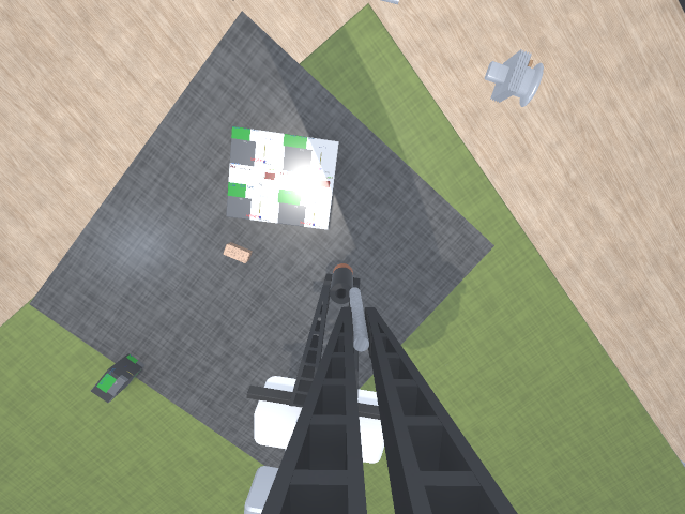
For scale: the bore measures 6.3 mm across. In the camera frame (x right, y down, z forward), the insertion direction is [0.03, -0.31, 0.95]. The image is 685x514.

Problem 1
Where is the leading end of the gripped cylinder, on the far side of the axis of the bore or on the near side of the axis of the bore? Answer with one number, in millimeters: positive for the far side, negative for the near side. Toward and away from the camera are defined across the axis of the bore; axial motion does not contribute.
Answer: -6.1

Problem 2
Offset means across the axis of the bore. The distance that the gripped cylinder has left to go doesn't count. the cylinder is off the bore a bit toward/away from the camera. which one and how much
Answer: toward, 6.1 mm

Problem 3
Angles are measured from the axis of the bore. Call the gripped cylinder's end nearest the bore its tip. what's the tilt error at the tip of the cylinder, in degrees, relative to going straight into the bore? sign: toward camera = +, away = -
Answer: -5°

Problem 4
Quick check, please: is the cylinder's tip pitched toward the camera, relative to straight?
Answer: No

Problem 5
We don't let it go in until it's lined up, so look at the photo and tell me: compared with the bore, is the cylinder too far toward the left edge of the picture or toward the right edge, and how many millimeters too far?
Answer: Toward the right edge, 7.6 mm
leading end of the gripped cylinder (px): [354, 292]
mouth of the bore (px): [341, 293]
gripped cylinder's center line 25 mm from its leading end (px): [357, 310]
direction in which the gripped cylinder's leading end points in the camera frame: [0.00, -0.23, 0.97]
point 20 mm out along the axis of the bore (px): [340, 309]
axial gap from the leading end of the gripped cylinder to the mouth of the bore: 11.0 mm
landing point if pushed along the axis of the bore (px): [354, 284]
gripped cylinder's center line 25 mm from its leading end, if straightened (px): [355, 314]
